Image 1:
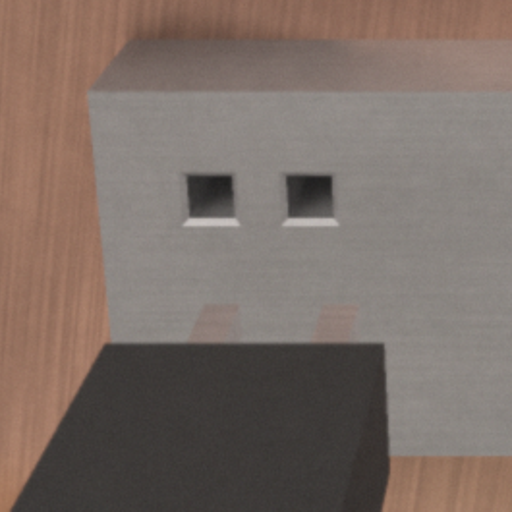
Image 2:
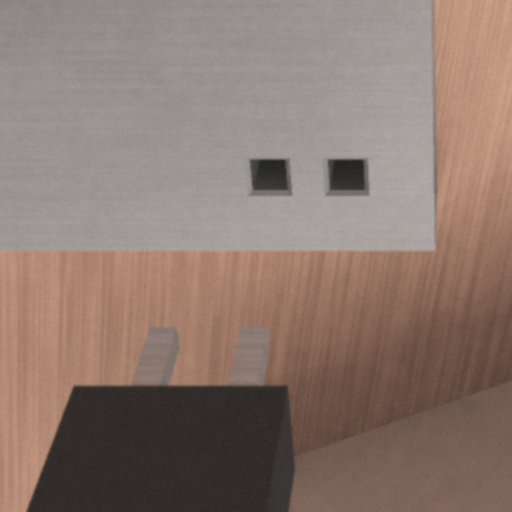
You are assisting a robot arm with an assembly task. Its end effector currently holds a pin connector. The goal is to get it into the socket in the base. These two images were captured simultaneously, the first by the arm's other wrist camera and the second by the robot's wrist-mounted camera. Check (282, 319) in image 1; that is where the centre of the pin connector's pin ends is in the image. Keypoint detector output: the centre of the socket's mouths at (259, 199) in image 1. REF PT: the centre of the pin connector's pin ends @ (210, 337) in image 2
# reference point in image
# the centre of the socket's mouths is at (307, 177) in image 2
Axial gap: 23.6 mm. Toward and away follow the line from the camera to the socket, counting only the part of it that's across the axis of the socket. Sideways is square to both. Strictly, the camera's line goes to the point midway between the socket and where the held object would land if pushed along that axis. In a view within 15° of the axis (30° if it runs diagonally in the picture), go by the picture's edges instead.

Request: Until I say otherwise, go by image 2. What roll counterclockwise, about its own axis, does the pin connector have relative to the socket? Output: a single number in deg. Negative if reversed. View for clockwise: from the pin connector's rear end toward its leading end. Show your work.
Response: Across its leading end, its midline runs from (151, 337) to (268, 337)
Matched to the socket, that would run from (151, 337) to (268, 337)
So it's rolled about 0°
Final answer: 0

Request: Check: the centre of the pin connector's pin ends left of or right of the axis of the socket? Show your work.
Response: Leading end at (210, 337), socket at (307, 177)
Gap along the axis ≈ 23.6 mm
Pushed straight in, it lands at (247, 191)
Its miss has a component of 54.9 px left
Scale that way ≈ 9.78 px/mm
Offset = 54.9 / 9.78 = 5.6 mm
Final answer: left

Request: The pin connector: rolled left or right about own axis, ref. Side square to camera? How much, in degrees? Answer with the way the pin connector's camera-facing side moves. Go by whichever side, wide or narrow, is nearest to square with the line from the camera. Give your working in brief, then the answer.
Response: Across its leading end, its midline runs from (151, 337) to (268, 337)
Square to the camera, that would run from (151, 324) to (267, 350)
So it's rolled about 17° left
Final answer: left, 17°

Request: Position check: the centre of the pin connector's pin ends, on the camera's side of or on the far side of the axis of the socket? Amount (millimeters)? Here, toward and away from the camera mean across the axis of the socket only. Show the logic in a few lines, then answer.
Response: Image 2: leading end at (210, 337), socket at (307, 177)
Image 1: leading end at (282, 319), socket at (259, 199)
Let g be the gap along the axis, d the offset away from image 2's camera, and s the offset to the right in image 2
s ≈ -5.6 mm
In image 2 it looks 15.4 mm out along the axis: 0.55 g + 0.84 d + 0.03 s = 15.4
In image 1 it looks 6.7 mm out along the axis: 0.45 g - 0.88 d + 0.18 s = 6.7
Solving: g = 23.4 mm, d = 3.2 mm
Final answer: far side, 3.2 mm
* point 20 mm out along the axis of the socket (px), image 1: (203, 317)
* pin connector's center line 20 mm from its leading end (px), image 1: (219, 487)
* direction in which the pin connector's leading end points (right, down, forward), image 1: [0.00, -0.30, 0.95]
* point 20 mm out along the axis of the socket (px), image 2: (284, 297)
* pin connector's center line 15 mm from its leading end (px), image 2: (178, 459)
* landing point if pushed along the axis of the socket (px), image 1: (335, 179)
